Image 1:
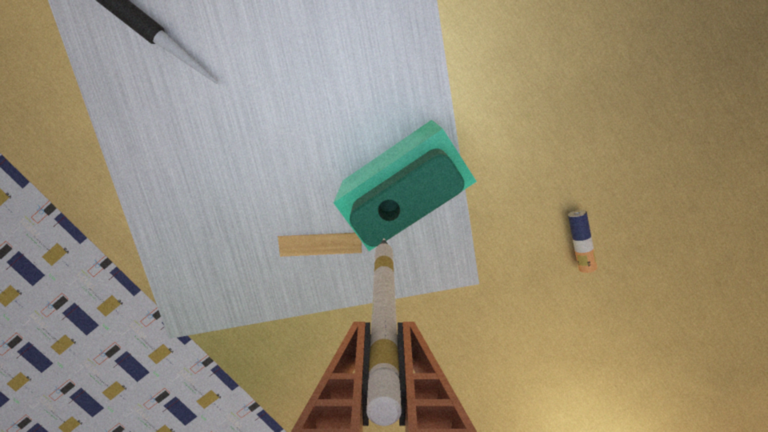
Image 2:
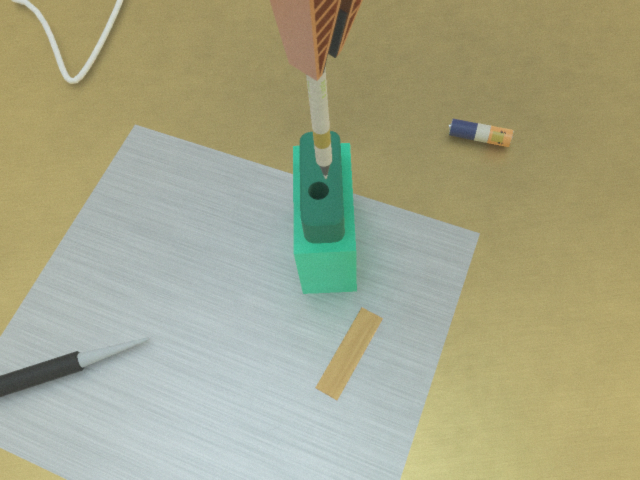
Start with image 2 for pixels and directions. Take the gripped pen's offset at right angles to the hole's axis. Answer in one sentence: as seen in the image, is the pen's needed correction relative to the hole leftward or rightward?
Its needed correction is leftward.
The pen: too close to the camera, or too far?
Too close
